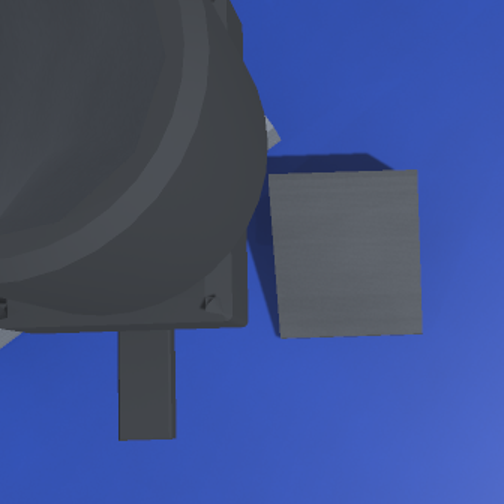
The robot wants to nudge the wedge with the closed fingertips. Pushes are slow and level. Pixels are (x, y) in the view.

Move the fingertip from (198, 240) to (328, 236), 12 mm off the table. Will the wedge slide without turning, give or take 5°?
Yes.
